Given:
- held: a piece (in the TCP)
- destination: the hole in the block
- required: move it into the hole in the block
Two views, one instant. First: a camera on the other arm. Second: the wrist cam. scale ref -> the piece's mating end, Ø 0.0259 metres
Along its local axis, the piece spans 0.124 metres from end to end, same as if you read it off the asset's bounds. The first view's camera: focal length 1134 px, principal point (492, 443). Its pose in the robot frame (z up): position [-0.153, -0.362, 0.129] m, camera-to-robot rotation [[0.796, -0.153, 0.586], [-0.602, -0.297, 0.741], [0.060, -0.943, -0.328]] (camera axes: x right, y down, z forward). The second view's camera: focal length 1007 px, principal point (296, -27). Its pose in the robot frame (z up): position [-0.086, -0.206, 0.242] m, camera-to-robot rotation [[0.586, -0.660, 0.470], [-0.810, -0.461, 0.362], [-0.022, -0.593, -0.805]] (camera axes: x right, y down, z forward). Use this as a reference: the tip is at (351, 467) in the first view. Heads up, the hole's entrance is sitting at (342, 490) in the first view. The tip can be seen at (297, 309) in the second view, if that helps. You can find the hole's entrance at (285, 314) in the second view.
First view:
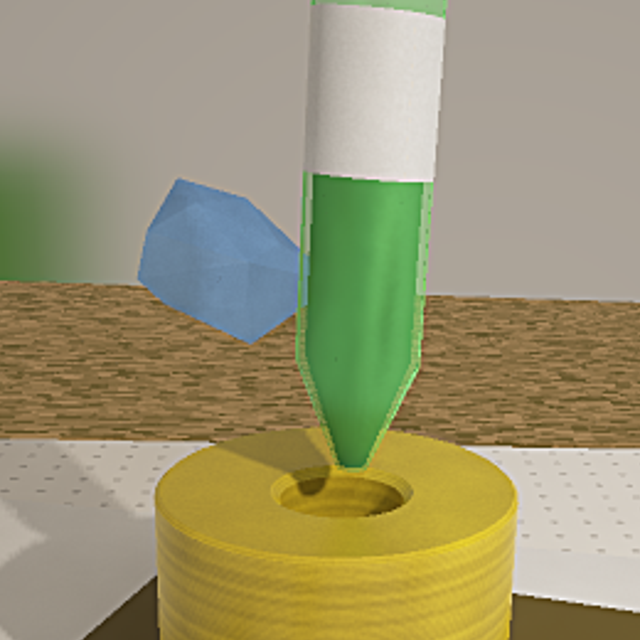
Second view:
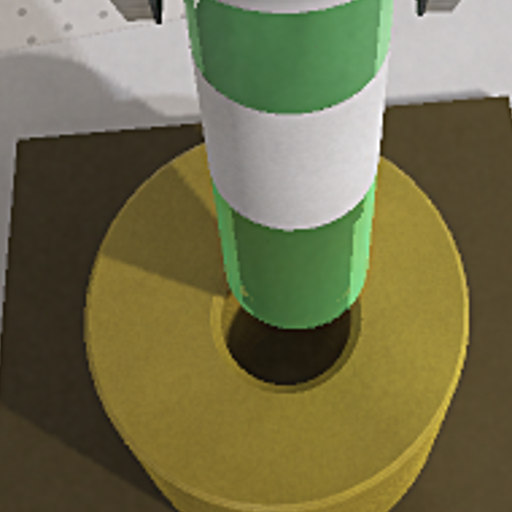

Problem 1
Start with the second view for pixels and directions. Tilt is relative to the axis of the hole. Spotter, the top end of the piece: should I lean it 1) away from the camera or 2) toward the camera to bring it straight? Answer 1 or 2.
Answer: 2
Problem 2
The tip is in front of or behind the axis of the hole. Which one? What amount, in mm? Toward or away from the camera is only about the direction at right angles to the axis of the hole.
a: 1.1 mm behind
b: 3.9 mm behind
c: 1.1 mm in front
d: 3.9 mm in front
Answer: c
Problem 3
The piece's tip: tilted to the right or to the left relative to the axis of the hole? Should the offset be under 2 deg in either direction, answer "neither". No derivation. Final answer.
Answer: neither
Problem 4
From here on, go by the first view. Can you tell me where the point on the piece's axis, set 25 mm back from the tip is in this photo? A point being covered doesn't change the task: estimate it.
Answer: (358, 353)
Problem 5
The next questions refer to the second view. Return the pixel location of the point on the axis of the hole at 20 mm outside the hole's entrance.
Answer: (282, 280)
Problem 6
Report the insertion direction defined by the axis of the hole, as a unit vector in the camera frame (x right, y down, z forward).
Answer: [0.02, 0.59, 0.80]
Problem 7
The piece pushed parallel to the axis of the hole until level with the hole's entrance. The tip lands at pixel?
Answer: (298, 318)
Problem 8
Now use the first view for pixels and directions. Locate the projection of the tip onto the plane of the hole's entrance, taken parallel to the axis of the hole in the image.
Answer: (351, 493)
